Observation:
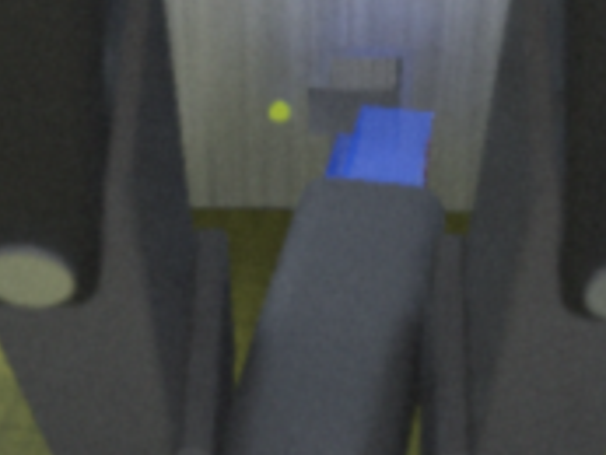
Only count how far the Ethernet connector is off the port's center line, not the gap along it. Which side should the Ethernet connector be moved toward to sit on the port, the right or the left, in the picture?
left

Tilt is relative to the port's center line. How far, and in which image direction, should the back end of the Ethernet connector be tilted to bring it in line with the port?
9° to the right

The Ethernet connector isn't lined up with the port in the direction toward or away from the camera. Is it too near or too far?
Too far

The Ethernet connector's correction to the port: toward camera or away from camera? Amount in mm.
Toward camera, 1.1 mm.
